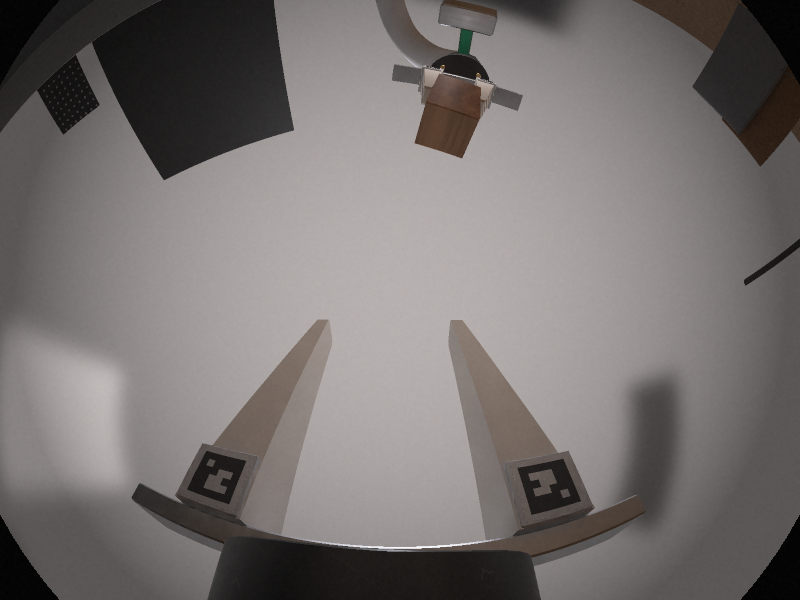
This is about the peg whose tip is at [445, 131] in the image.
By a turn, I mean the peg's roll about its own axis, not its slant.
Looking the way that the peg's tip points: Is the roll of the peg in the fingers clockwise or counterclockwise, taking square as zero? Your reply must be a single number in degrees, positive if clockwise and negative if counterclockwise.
-5

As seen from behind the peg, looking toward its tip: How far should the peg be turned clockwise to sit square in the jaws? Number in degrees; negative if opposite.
5

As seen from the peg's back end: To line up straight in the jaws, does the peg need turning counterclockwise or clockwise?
clockwise
